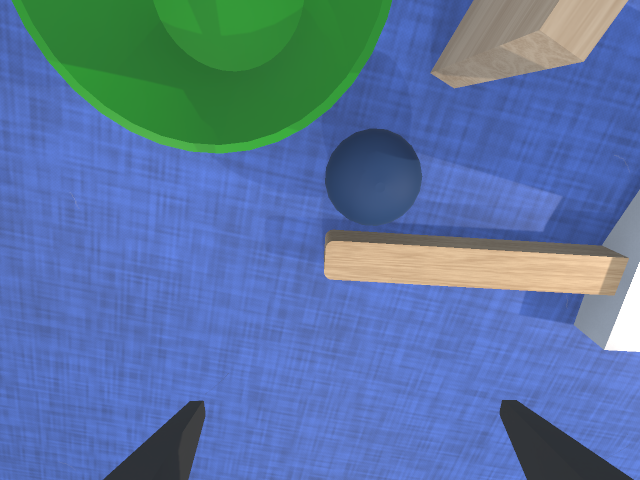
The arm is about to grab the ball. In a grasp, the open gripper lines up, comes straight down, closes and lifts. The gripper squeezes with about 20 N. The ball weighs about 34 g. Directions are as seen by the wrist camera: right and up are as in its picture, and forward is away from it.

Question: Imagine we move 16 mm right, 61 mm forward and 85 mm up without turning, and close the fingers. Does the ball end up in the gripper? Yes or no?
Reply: Yes

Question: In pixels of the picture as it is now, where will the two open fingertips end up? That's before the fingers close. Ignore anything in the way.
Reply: [276, 179] and [467, 178]

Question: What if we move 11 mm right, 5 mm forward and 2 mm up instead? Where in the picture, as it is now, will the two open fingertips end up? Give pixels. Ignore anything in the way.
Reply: [241, 393] and [524, 392]

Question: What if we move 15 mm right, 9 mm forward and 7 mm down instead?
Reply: [256, 412] and [529, 412]

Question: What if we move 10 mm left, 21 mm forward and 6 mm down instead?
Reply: [197, 395] and [447, 395]

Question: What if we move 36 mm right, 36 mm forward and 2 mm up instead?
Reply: [316, 361] and [540, 360]
